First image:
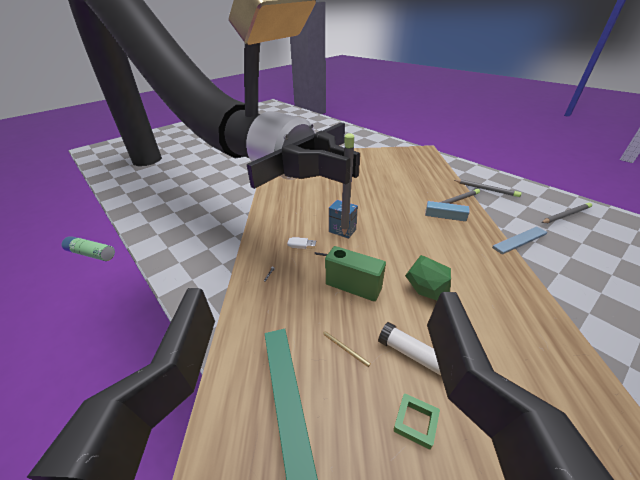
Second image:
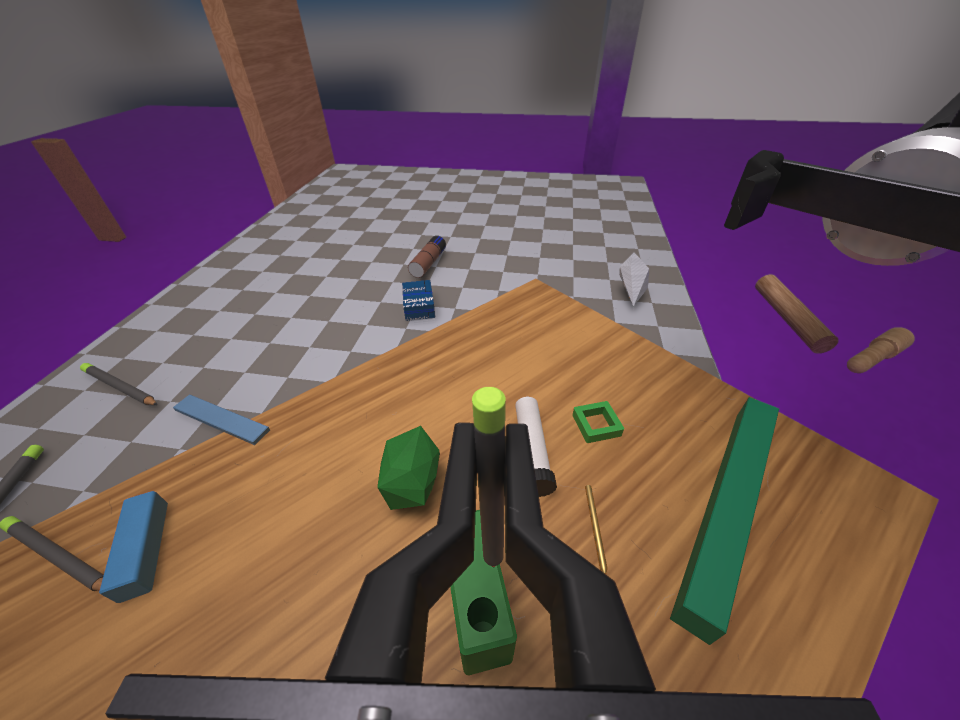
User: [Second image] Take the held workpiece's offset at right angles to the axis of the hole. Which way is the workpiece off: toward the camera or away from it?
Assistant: Away from the camera, 8.2 mm.
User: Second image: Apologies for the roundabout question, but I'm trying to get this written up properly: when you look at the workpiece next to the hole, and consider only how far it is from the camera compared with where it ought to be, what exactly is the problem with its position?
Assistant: It's too far from the camera
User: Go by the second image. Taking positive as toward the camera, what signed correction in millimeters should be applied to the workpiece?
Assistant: +8.2 mm
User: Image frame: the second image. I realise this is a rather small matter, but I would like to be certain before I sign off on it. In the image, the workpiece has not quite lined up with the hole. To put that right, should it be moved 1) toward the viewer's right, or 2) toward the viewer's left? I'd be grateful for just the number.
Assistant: 2
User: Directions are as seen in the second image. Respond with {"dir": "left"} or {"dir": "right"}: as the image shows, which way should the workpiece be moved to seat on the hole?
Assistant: {"dir": "left"}
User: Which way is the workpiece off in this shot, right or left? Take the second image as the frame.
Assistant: It's off to the right.
